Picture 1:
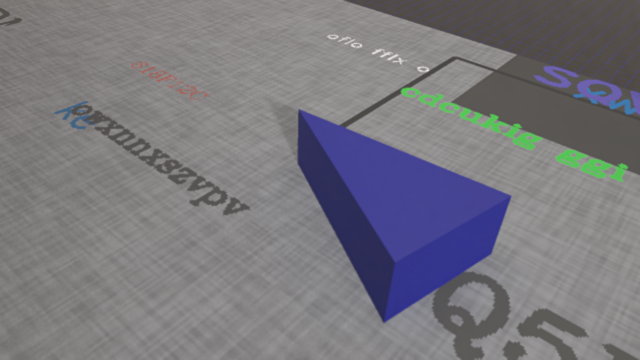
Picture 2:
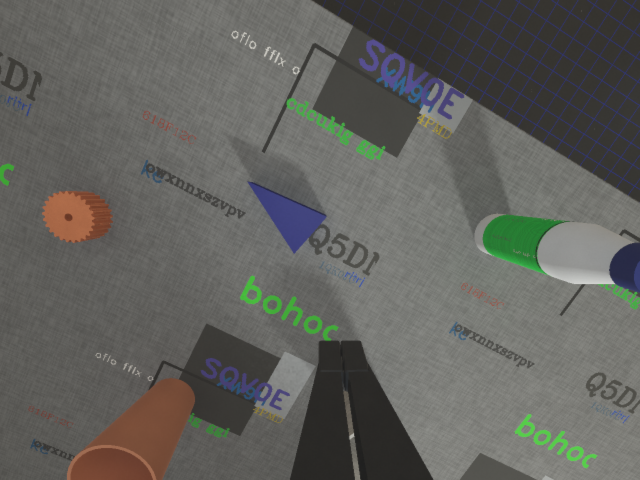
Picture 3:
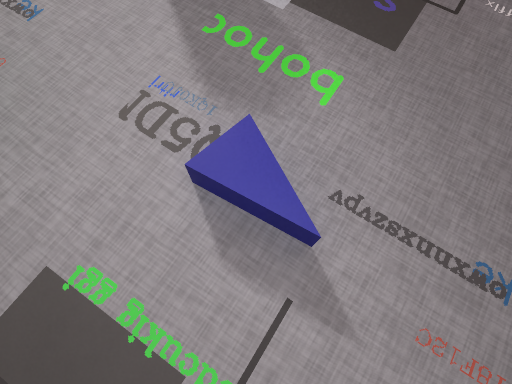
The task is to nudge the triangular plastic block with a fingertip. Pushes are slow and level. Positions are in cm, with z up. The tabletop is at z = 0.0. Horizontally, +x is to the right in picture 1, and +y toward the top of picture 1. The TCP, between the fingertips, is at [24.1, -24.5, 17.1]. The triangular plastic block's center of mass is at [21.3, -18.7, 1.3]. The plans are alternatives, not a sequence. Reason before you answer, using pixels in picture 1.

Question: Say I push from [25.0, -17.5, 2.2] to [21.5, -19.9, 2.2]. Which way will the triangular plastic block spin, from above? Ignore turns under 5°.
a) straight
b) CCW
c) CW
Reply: Center of mass: [389, 209]
Path: [493, 170] to [405, 212]
Looking along the push, its line passes 1.1 cm left of the center of mass.
Pushing on the left turns it clockwise.
Answer: c

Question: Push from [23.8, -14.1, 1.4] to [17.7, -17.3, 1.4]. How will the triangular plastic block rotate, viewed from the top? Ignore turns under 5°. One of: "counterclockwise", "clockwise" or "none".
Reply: Center of mass: [389, 209]
Path: [438, 135] to [287, 178]
Looking along the push, its line passes 2.9 cm right of the center of mass.
Pushing on the right turns it counterclockwise.
Answer: counterclockwise

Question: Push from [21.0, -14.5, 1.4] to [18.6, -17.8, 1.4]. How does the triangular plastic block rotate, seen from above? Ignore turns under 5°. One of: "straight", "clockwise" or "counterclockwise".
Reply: Center of mass: [389, 209]
Path: [371, 140] to [311, 188]
Looking along the push, its line passes 2.7 cm right of the center of mass.
Pushing on the right turns it counterclockwise.
Answer: counterclockwise

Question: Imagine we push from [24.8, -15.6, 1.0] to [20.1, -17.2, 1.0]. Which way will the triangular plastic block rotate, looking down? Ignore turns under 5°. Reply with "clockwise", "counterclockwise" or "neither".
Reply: Center of mass: [389, 209]
Path: [468, 165] to [353, 186]
Looking along the push, its line passes 1.8 cm right of the center of mass.
Pushing on the right turns it counterclockwise.
Answer: counterclockwise

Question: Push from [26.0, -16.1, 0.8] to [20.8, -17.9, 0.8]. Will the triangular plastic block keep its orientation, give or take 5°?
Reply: Center of mass: [389, 209]
Path: [498, 180] to [371, 206]
Looking along the push, its line passes 0.9 cm right of the center of mass.
Pushing on the right turns it counterclockwise.
Answer: No.

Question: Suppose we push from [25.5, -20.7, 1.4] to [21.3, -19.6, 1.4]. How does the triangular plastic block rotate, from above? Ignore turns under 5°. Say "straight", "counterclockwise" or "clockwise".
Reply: Center of mass: [389, 209]
Path: [530, 252] to [392, 224]
Looking along the push, its line passes 0.8 cm left of the center of mass.
Pushing on the left turns it clockwise.
Answer: clockwise

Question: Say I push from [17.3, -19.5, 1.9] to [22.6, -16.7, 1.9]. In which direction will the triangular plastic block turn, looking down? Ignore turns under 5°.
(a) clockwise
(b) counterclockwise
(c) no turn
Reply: Center of mass: [389, 209]
Path: [272, 206] to [421, 162]
Looking along the push, its line passes 1.2 cm left of the center of mass.
Pushing on the left turns it clockwise.
Answer: a
